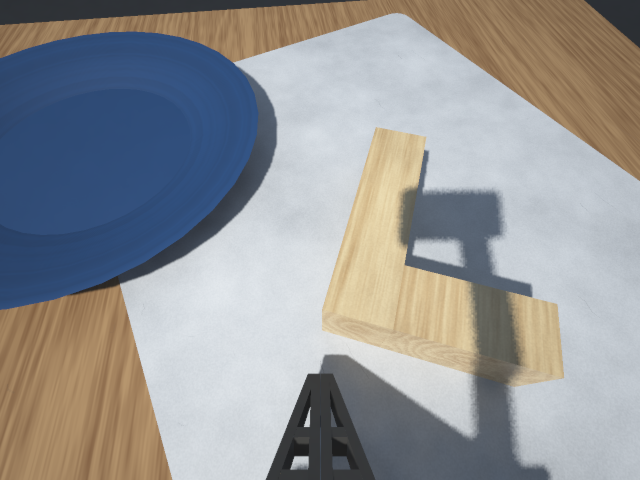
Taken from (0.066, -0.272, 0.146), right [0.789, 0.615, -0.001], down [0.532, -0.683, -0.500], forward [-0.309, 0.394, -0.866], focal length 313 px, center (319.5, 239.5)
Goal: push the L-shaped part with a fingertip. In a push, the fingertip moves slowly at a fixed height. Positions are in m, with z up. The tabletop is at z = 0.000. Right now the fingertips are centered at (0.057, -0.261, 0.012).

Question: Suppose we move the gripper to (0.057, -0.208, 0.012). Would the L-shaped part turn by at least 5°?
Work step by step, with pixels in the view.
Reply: The push goes from (320, 380) to (389, 280).
In the view, it goes mostly up.
The center of mass is at (403, 259).
The push's line passes through the center of mass.
Pushing up, through the center of mass, slides it with almost no turn.
Answer: No

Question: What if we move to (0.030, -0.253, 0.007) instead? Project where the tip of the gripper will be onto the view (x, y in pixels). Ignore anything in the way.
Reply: (283, 325)

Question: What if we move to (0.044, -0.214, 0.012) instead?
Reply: (359, 273)

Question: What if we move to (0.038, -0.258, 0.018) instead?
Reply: (287, 340)
